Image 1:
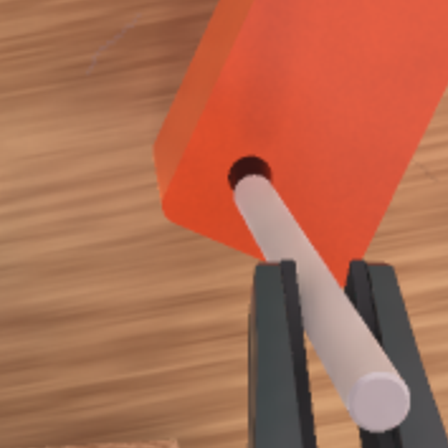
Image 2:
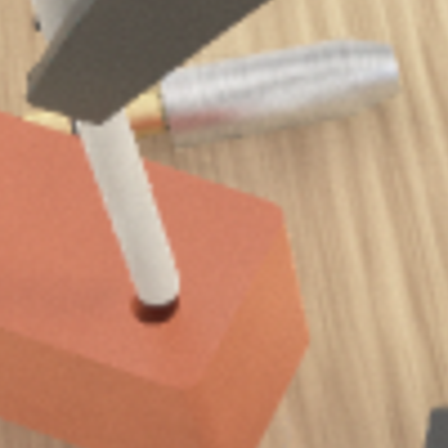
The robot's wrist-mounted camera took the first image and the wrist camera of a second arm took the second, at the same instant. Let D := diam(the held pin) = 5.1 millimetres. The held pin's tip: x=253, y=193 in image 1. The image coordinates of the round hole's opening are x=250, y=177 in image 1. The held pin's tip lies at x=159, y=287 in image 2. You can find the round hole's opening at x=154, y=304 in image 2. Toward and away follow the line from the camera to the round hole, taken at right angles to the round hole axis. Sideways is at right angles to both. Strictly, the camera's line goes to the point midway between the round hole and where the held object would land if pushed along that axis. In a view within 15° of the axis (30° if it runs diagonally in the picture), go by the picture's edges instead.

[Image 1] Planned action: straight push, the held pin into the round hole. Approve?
No. Tilt the held pin's back end 2° left, pivoting on its tip. Shift the held pin 1.1 mm toward the camera. Then push it straight in.
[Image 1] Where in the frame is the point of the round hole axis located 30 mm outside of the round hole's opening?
x=278, y=242
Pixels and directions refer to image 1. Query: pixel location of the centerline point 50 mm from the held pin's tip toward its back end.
x=330, y=322
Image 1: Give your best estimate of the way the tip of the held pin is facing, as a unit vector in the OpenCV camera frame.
[-0.04, -0.19, 0.98]
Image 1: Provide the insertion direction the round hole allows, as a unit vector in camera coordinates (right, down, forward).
[0.00, -0.20, 0.98]
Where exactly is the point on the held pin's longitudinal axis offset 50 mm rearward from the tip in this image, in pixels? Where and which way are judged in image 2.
x=66, y=18
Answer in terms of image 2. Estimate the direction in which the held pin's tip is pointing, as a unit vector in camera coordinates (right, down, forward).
[-0.01, 0.54, 0.84]
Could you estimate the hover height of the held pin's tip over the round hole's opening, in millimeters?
4.0 mm
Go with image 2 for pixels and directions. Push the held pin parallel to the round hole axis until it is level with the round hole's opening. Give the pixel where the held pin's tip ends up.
x=164, y=303
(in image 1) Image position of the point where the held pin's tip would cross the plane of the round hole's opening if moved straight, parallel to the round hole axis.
x=250, y=186
